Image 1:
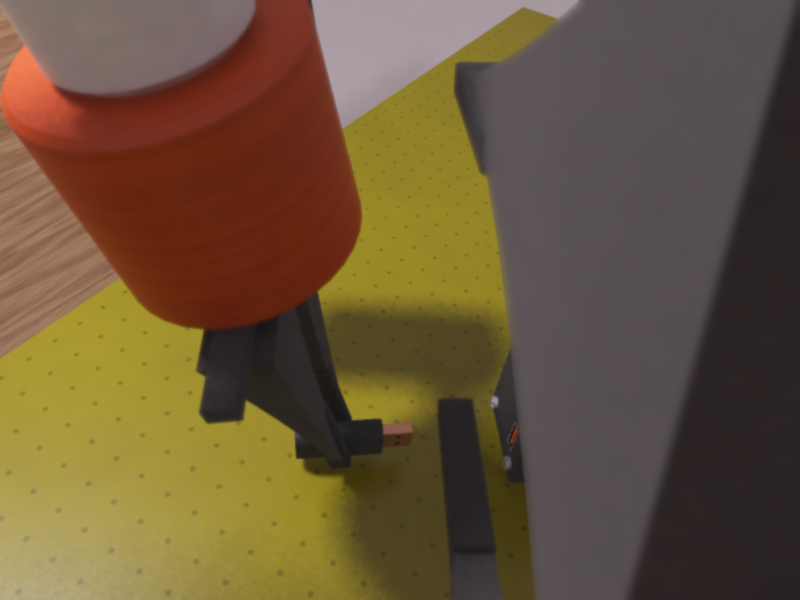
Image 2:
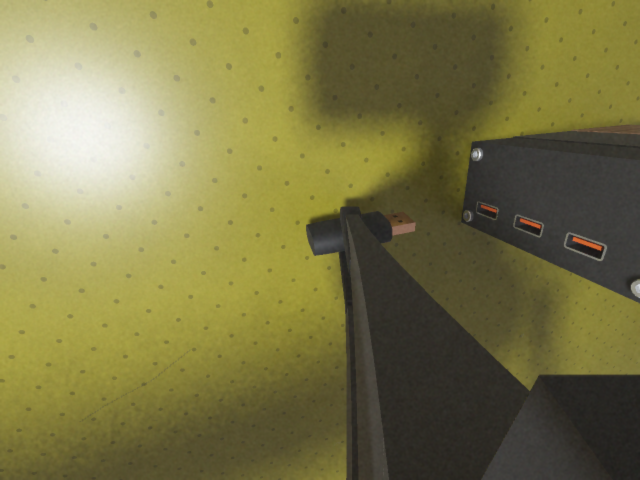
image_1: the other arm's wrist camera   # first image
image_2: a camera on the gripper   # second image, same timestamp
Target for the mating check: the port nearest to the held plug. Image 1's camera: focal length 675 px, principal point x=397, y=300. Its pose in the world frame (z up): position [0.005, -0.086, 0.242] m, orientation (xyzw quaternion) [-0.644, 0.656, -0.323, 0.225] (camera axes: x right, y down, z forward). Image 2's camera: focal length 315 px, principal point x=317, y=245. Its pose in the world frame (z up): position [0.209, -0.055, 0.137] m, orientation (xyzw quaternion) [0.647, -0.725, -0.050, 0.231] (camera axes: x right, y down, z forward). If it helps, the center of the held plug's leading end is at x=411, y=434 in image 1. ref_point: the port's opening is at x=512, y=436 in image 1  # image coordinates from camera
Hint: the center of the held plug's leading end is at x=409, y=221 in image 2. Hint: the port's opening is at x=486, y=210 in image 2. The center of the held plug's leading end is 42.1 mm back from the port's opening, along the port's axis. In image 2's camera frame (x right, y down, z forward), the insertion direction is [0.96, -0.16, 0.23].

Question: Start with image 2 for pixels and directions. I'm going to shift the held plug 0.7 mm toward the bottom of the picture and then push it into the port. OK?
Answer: No. Tilt the held plug's back end 4.0 degrees to the near side, pivoting on its tip. Roll it 7.5 degrees counterclockwise, as seen from its back end. Then make that move, and slide it straight in.
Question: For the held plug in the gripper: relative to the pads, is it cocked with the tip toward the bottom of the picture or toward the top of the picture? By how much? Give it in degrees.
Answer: up, 5.3 degrees
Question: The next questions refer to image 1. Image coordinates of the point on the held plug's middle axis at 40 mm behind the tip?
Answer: x=311, y=440
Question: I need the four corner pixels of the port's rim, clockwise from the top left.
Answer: x=515, y=422, x=517, y=433, x=510, y=450, x=508, y=440
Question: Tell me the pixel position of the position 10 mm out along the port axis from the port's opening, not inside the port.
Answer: x=489, y=436
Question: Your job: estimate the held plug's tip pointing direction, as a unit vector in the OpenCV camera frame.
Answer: [0.99, -0.04, 0.14]
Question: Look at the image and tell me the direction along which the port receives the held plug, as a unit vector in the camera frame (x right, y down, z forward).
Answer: [0.99, 0.04, 0.13]
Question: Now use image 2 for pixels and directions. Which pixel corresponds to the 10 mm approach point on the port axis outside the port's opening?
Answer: x=469, y=213
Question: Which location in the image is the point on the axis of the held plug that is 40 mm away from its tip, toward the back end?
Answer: x=324, y=237
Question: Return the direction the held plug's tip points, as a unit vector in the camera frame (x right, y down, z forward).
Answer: [0.97, -0.19, 0.16]
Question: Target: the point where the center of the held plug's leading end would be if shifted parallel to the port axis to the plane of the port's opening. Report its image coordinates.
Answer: x=486, y=208
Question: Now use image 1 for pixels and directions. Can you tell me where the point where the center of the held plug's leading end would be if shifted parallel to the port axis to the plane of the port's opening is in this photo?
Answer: x=512, y=435
